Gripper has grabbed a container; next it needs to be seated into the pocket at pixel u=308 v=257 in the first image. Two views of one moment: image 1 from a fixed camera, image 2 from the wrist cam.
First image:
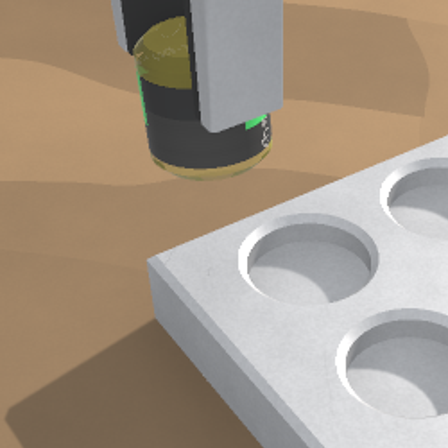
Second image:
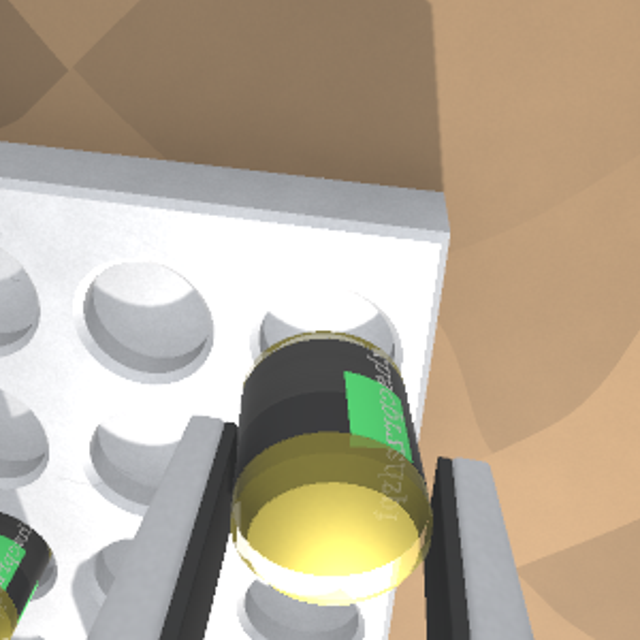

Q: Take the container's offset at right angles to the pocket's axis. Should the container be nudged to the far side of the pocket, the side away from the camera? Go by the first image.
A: Yes

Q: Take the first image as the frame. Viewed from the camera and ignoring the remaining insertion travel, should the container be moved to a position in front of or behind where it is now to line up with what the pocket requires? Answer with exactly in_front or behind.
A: behind

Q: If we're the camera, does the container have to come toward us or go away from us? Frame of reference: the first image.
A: away from us

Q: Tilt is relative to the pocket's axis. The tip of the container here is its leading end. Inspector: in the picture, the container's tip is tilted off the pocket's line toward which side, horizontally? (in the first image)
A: Right

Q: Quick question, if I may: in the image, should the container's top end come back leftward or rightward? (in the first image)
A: It should come back 2° rightward.

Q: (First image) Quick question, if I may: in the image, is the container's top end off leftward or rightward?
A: It is off 2° leftward.

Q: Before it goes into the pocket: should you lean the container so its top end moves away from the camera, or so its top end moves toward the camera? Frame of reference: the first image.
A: toward

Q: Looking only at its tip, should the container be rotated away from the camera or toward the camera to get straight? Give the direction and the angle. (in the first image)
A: Away from the camera, 8°

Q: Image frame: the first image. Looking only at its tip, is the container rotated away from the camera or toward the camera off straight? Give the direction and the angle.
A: Toward the camera, 8°

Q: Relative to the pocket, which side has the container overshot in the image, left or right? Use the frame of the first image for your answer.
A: Left

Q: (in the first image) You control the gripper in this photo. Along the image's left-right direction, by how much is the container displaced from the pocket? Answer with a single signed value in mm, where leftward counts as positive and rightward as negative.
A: +18.3 mm
